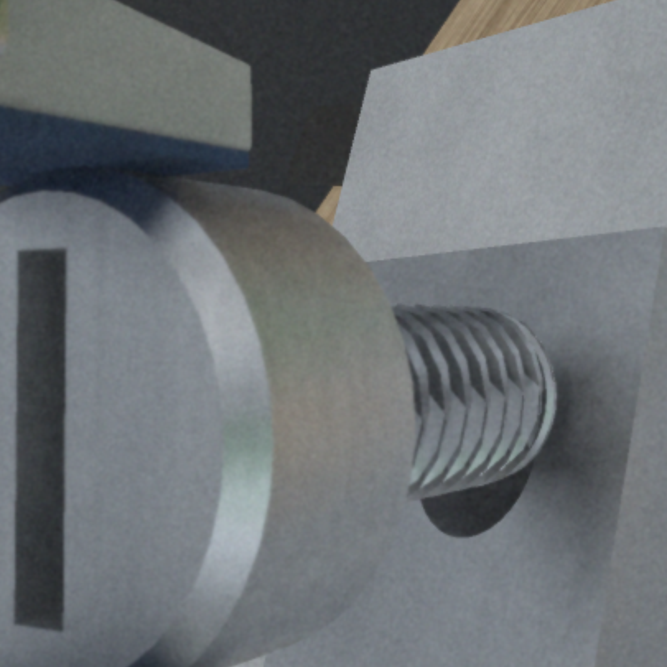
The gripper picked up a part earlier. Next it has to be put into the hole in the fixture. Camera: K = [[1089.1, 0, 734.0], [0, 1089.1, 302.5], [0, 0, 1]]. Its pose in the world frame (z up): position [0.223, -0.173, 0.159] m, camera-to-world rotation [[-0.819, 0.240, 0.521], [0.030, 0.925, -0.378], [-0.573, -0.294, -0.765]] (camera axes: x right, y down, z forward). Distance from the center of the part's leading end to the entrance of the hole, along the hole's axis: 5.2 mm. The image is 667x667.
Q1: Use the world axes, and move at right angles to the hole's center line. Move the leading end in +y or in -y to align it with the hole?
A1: +y
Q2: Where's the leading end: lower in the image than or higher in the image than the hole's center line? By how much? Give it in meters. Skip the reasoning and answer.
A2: Higher, 0.0064 m
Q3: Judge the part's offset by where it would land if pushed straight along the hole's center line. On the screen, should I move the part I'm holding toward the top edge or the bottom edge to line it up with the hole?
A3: bottom
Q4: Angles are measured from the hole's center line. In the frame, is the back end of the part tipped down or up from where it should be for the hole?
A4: down
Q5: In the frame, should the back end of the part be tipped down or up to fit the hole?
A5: up
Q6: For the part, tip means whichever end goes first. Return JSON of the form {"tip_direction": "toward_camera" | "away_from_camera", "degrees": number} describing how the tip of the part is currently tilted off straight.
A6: {"tip_direction": "away_from_camera", "degrees": 16.4}
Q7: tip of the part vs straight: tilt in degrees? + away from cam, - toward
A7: +16.4°
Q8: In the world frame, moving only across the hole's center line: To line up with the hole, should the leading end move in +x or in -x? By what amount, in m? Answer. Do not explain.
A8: +x, 0.0069 m
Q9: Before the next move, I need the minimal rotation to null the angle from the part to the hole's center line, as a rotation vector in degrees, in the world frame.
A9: [19, 10, 0]
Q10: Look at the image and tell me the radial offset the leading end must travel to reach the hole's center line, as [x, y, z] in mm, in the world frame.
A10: [6.9, 4.2, 0.0]
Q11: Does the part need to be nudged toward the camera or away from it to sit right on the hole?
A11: Away from it
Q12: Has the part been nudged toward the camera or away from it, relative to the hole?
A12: Toward it
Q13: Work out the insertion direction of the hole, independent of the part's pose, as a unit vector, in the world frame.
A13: [0.00, 0.00, -1.00]
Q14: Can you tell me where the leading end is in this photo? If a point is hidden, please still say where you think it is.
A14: (485, 393)
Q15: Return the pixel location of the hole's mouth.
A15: (475, 449)
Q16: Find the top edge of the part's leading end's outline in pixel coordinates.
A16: (498, 314)
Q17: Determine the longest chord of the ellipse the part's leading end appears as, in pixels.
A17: 161 px
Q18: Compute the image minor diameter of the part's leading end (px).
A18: 134 px
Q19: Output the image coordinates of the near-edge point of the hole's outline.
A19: (532, 467)
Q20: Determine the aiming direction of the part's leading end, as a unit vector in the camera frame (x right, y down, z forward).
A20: [0.38, 0.02, 0.92]
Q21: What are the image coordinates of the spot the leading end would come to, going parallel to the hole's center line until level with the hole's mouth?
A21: (519, 404)
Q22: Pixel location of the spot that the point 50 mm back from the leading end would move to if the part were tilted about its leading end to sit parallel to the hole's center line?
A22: (0, 244)
